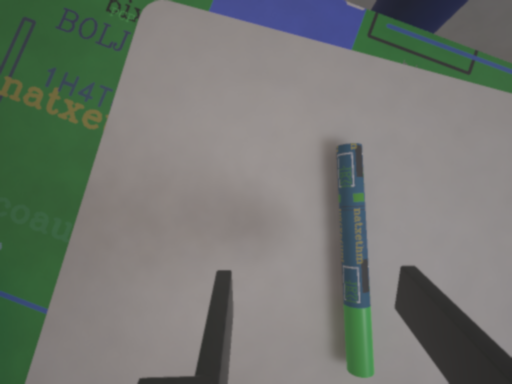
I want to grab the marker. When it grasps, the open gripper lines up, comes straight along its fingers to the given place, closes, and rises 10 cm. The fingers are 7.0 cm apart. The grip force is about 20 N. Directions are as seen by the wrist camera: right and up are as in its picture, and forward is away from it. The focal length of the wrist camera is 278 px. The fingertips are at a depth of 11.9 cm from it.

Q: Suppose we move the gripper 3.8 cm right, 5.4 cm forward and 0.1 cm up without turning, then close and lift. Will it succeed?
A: Yes

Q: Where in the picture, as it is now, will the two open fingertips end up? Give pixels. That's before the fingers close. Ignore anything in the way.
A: (301, 258) and (412, 255)

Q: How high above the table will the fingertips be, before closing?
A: 1.0 cm
